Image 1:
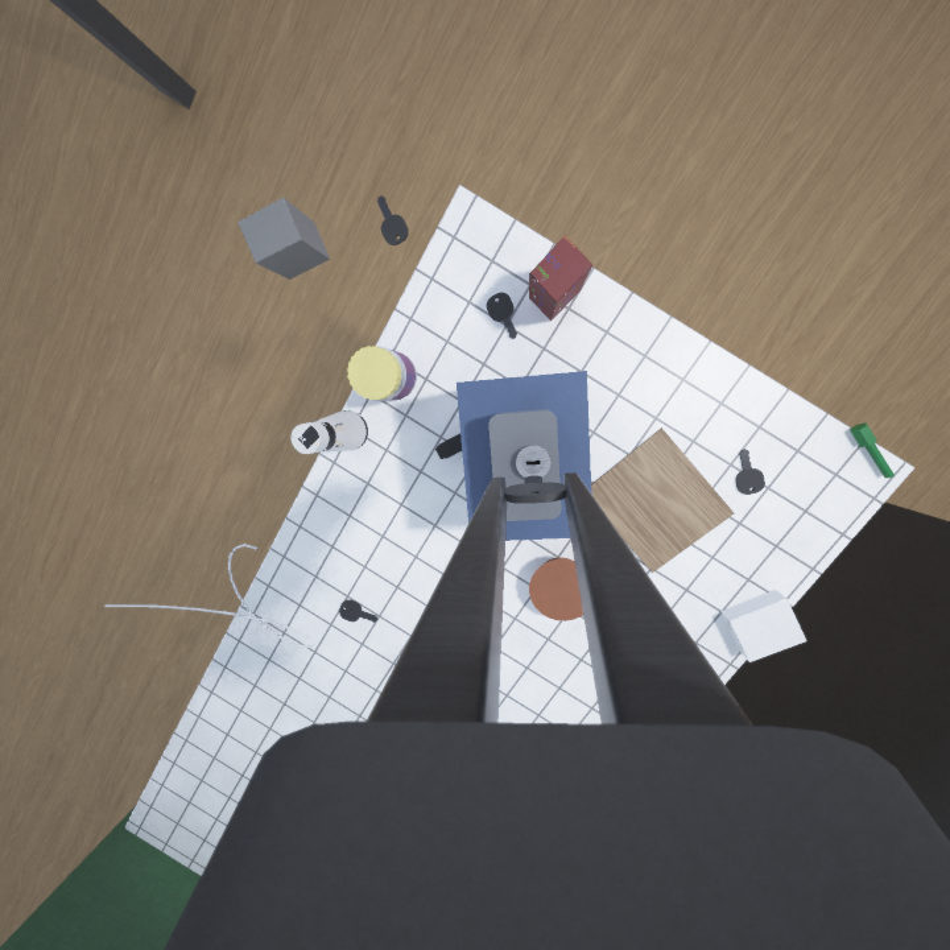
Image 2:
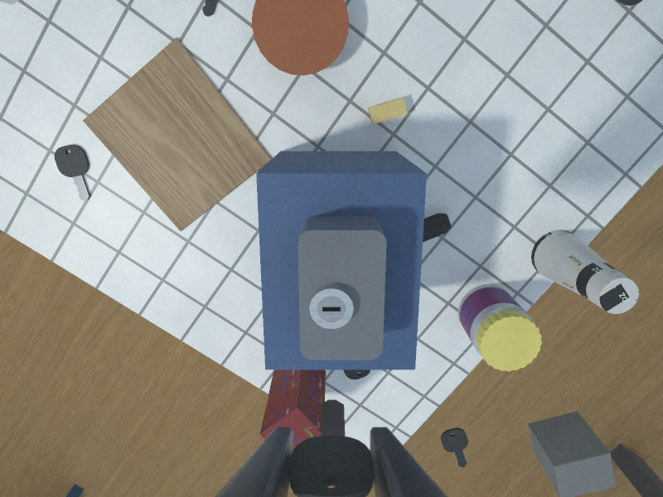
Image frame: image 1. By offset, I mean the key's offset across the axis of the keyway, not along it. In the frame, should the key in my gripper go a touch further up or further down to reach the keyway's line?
down
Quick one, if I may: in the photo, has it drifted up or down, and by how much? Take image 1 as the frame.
Up, 4 mm
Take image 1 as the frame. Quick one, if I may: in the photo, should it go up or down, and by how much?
Down, 4 mm
